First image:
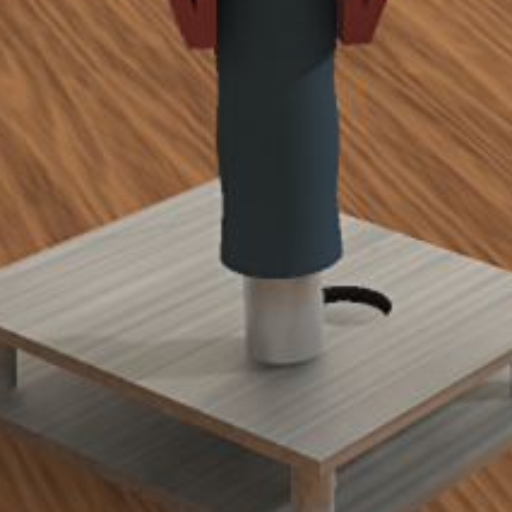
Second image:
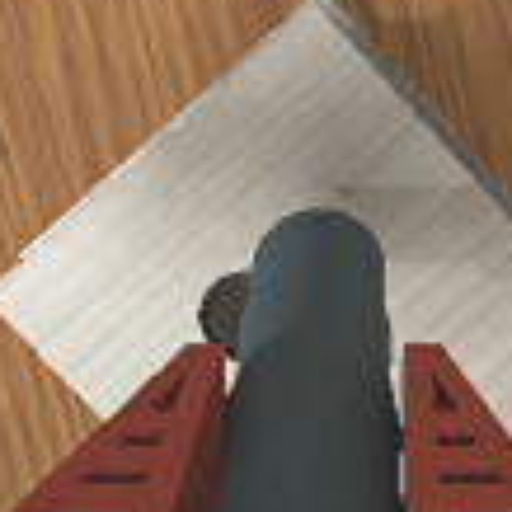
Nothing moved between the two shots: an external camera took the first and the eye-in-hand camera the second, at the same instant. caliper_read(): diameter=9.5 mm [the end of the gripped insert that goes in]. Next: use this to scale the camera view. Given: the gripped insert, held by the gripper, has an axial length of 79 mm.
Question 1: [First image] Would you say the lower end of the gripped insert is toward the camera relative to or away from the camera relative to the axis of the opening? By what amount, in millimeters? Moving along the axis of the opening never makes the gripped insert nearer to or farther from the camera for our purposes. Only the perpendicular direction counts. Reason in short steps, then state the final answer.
The first image: tip at (284, 347), opening at (345, 305)
The second image: tip at (321, 226), opening at (246, 317)
Let g be the gap along the axis, d the offset away from the first image's camera, and s the offset to the right in the first image
s ≈ -7.4 mm
In the first image it looks -5.1 mm out along the axis: 0.9 g + 0.43 d + 0.01 s = -5.1
In the second image it looks -12.0 mm out along the axis: 0.45 g + 0.88 d + 0.12 s = -12.0
Solving: g = 0.6 mm, d = -12.9 mm
Final answer: Toward, 12.9 mm
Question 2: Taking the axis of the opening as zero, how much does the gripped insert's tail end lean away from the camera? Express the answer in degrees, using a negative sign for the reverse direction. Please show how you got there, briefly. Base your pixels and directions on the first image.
Tip at (284, 347)
30 mm back along its center line: (277, 115)
If it were straight, that would be at (290, 116)
The difference has a component of 1.3 px away from the camera
At about 3.09 px/mm, that's 1.3 / 3.09 = 0.4 mm
Its tail end leans asin(0.4 / 30) = 1° that way, so its tip points toward the camera
Final answer: 1
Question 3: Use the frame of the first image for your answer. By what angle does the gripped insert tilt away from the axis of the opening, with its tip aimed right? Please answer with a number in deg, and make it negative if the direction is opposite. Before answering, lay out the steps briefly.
Tip at (284, 347)
30 mm back along its center line: (277, 115)
If it were straight, that would be at (290, 116)
The difference has a component of 13.0 px left
At about 8.58 px/mm, that's 13.0 / 8.58 = 1.5 mm
Its tail end leans asin(1.5 / 30) = 3° that way, so its tip points right
Final answer: 3
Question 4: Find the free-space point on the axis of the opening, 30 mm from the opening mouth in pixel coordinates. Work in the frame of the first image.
(352, 84)
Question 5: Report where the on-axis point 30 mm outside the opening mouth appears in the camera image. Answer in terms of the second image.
(201, 466)
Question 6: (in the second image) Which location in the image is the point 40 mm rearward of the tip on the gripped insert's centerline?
(311, 421)
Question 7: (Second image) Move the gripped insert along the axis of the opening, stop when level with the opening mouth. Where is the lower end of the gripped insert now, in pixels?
(321, 225)
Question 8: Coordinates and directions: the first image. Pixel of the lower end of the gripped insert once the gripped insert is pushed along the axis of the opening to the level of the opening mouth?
(284, 351)
